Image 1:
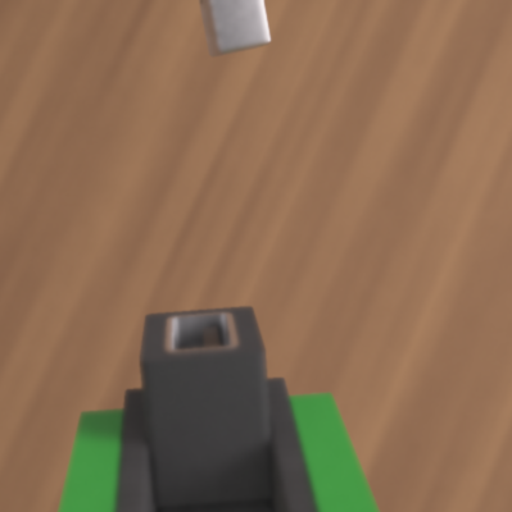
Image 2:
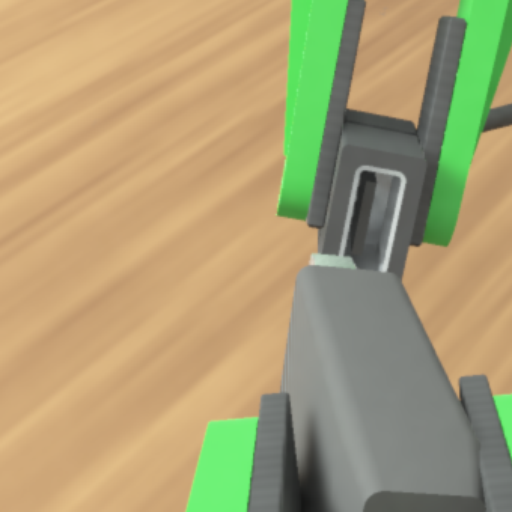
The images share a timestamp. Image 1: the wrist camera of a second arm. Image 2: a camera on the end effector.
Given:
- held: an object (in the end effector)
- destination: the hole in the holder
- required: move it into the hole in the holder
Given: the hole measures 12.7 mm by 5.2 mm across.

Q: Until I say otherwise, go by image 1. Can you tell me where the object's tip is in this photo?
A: [238, 50]
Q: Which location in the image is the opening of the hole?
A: [200, 331]
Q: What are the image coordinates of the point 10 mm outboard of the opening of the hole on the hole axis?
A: [192, 223]
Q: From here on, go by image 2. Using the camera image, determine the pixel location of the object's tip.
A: [323, 307]
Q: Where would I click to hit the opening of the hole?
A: [371, 221]
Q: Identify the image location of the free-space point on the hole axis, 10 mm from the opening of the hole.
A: [374, 245]
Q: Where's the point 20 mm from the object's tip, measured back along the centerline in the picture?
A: [348, 385]
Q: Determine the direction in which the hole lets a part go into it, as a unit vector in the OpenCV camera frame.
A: [-0.04, -0.35, 0.94]
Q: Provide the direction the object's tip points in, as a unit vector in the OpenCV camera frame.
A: [-0.16, -0.37, 0.91]
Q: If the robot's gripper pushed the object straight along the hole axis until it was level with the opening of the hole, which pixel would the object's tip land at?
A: [323, 239]
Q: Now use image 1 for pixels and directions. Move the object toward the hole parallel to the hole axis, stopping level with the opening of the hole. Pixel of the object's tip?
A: [256, 318]
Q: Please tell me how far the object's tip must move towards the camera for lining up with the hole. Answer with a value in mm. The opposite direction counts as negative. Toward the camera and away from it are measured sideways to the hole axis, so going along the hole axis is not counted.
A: 3.6
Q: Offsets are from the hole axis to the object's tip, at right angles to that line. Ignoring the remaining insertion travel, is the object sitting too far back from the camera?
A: Yes.
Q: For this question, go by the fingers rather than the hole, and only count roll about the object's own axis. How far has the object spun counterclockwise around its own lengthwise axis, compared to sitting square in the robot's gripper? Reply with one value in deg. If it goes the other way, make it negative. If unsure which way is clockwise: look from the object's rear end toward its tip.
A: -14
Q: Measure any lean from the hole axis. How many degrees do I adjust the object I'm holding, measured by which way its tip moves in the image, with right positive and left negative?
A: -7°
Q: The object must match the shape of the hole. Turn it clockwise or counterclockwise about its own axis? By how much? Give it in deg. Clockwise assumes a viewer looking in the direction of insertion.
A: 3 degrees clockwise
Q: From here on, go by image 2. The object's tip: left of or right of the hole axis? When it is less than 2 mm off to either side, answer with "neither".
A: left
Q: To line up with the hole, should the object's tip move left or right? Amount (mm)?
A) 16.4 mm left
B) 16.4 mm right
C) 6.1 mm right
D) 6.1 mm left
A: C
